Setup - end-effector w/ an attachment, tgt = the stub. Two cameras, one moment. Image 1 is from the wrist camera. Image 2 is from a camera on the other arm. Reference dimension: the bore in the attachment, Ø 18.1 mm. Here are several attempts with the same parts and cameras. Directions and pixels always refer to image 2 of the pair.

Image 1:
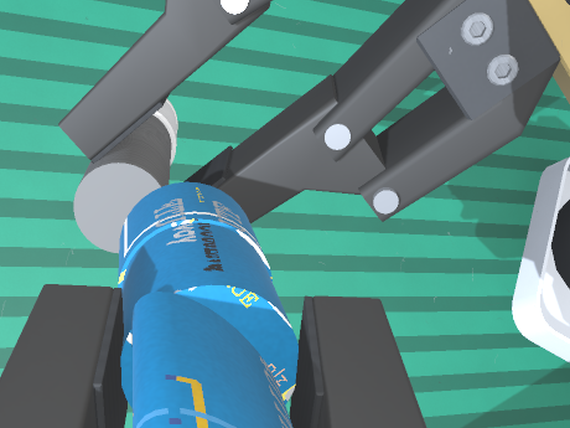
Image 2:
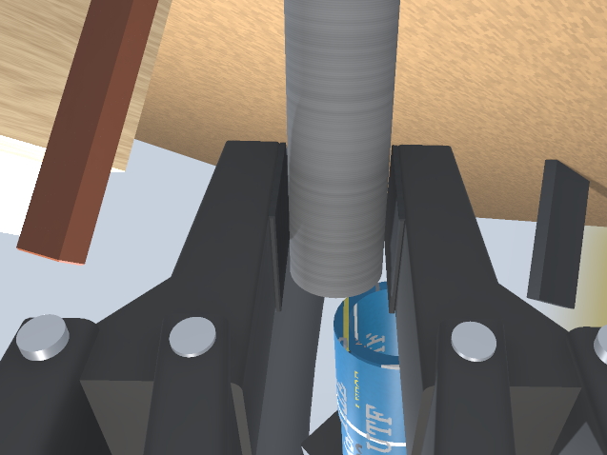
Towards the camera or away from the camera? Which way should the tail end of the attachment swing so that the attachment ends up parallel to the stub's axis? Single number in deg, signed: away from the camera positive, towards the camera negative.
2
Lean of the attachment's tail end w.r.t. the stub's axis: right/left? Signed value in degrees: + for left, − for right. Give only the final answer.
-3
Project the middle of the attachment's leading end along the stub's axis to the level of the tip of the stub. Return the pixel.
(401, 289)

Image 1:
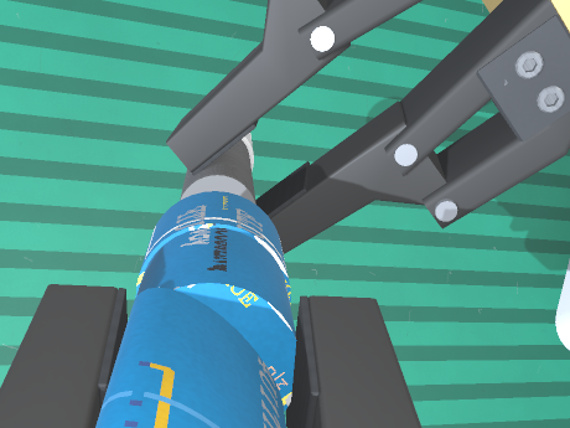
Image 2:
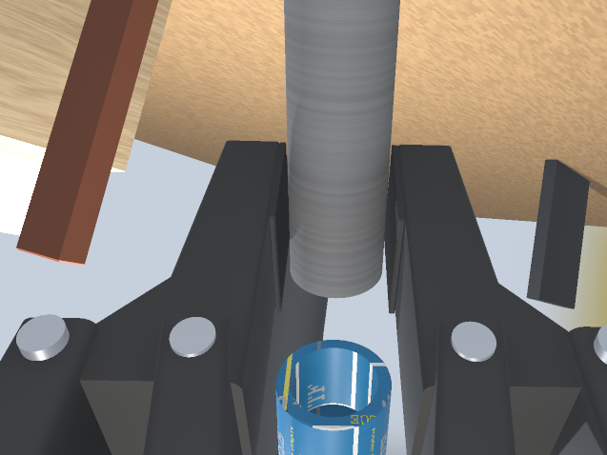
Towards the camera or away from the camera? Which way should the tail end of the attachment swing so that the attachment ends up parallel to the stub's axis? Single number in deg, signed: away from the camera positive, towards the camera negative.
0
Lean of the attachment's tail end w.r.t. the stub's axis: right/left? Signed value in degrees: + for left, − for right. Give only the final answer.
0
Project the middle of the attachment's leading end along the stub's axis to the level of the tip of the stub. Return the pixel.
(336, 267)
